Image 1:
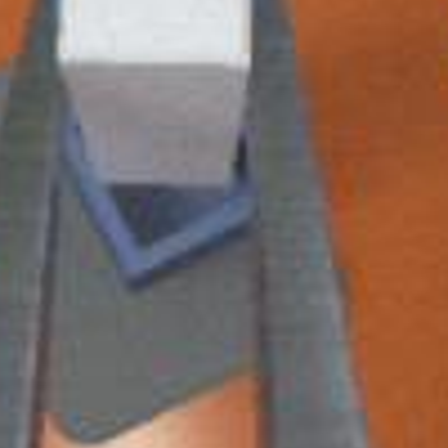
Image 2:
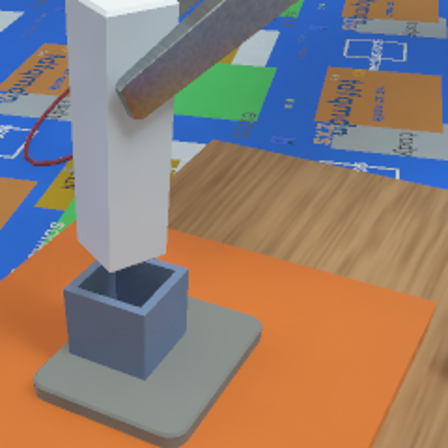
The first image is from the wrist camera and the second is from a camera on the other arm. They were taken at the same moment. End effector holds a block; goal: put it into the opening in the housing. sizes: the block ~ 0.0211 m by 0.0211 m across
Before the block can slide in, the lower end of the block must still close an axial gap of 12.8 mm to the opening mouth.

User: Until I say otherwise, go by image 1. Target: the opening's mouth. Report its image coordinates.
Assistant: (170, 155)
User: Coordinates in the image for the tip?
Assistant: (165, 122)
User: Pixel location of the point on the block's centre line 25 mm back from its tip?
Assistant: (163, 82)
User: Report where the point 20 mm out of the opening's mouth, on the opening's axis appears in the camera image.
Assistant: (174, 127)
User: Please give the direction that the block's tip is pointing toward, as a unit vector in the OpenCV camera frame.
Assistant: [-0.01, 0.39, 0.92]
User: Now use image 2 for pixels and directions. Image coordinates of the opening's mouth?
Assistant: (127, 278)
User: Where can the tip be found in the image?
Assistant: (121, 249)
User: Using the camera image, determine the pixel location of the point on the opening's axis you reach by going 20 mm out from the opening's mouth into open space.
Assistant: (125, 225)
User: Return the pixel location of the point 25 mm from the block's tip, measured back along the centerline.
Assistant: (121, 177)
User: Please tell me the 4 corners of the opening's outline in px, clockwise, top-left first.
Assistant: (76, 287), (114, 252), (175, 270), (140, 307)
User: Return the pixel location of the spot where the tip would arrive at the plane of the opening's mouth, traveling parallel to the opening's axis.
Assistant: (122, 283)
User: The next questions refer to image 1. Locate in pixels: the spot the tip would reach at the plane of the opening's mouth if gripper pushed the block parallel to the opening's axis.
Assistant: (163, 139)
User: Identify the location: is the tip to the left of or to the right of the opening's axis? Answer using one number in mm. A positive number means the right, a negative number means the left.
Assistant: -1.3
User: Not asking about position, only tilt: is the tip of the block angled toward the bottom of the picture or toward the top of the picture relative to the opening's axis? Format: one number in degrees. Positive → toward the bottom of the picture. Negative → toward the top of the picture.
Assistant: 0
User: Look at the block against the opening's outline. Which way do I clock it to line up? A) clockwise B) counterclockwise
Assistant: B
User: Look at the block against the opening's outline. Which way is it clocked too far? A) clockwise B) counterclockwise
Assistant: A
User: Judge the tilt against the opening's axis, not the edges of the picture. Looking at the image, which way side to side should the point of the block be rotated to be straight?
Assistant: Left
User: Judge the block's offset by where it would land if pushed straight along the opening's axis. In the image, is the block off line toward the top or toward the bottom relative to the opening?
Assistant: Toward the top
